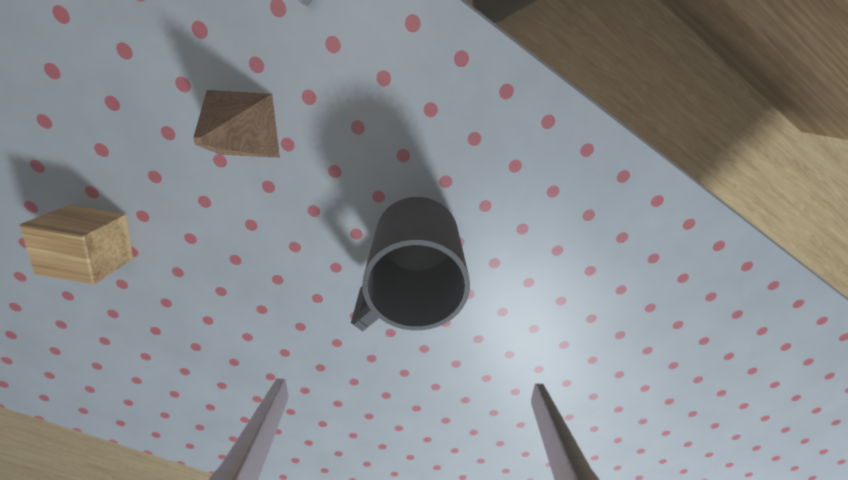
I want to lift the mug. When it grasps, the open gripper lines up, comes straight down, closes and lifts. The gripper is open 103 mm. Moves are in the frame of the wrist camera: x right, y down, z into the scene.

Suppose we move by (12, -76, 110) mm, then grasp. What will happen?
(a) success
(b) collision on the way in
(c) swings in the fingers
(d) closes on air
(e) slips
e

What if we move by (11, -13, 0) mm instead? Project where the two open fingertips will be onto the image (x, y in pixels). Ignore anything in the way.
(312, 356) and (557, 361)

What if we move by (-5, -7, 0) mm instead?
(275, 371) and (521, 375)
